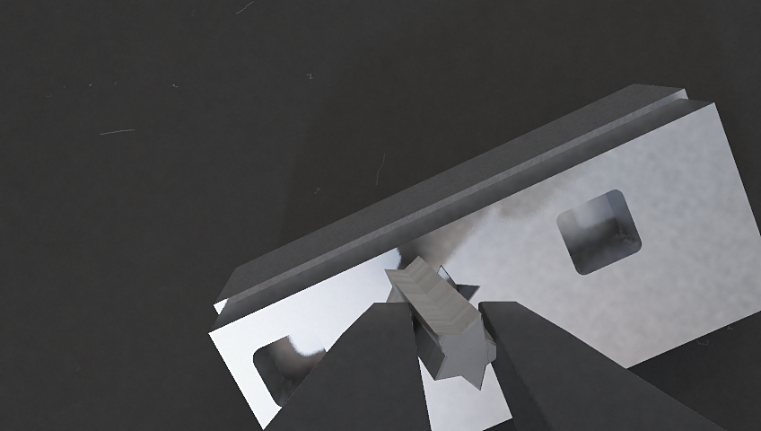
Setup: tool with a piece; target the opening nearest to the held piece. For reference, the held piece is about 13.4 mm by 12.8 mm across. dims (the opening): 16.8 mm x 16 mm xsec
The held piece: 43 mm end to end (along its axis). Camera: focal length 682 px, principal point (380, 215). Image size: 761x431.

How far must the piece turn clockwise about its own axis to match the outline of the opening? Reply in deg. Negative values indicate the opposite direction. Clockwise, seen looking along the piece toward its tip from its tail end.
-25

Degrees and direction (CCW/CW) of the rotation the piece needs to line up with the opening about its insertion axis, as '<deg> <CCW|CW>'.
25 CCW

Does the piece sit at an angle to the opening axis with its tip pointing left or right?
left

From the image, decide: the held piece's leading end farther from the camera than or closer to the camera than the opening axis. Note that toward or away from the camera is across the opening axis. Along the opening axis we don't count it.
closer

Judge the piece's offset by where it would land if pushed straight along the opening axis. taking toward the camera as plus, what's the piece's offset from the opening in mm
+8.9 mm
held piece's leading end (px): (409, 285)
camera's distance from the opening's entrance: 16.3 cm
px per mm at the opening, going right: 4.2
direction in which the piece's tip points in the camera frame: [-0.19, -0.16, 0.97]
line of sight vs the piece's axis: 20°
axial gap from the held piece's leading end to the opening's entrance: 7.0 mm
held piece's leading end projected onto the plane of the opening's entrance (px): (407, 275)
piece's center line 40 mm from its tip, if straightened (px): (425, 363)
